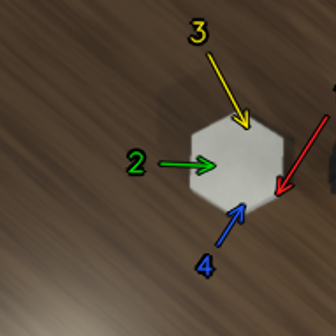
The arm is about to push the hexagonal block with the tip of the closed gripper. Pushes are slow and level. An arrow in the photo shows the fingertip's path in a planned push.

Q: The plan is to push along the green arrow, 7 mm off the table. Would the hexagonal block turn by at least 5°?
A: No.

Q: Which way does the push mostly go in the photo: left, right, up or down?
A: right

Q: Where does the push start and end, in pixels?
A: From (160, 163) to (213, 166)
